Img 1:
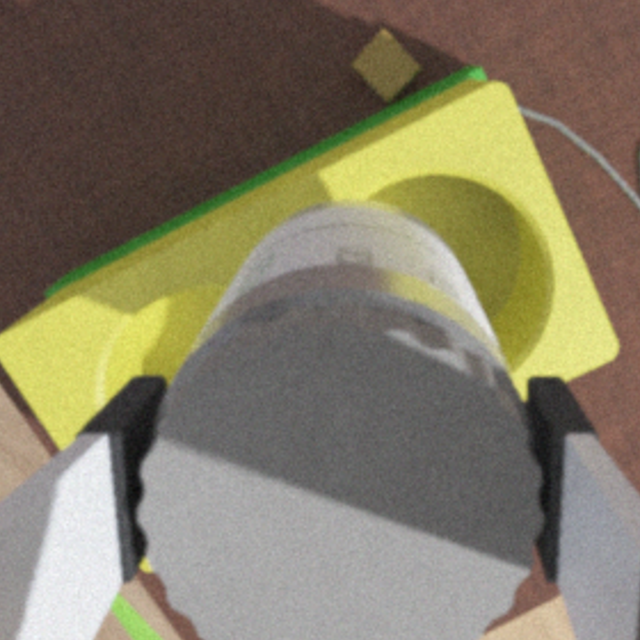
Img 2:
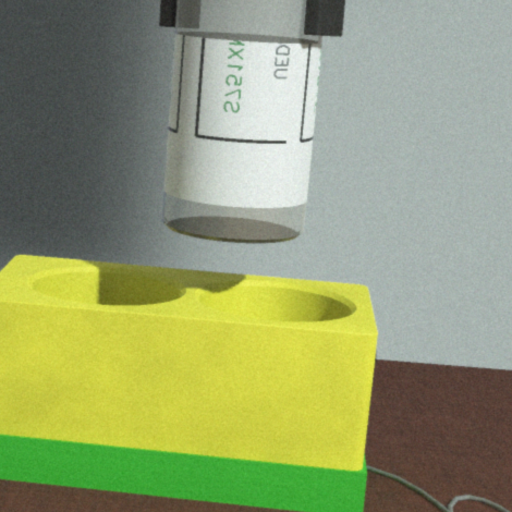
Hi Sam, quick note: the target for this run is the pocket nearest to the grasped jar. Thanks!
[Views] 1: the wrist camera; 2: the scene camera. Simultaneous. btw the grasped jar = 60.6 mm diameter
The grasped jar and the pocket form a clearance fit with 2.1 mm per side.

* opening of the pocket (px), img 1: (435, 290)
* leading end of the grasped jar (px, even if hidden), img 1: (352, 317)
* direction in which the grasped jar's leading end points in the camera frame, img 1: [-0.03, -0.33, 0.94]
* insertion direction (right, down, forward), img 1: [-0.03, -0.33, 0.94]
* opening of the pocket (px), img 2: (275, 300)
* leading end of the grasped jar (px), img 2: (232, 229)
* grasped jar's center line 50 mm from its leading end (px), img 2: (241, 111)
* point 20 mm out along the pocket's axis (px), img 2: (279, 254)
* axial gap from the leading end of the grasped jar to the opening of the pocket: 27.0 mm
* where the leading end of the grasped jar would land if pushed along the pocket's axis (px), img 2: (226, 290)
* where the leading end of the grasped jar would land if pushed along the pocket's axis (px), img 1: (353, 293)
